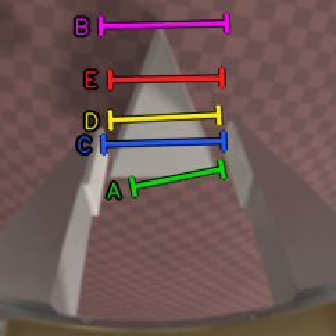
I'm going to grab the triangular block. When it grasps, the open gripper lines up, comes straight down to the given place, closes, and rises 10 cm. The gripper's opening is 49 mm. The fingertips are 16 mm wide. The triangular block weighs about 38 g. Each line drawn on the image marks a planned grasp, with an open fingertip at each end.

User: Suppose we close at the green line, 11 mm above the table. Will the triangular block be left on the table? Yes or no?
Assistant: Yes
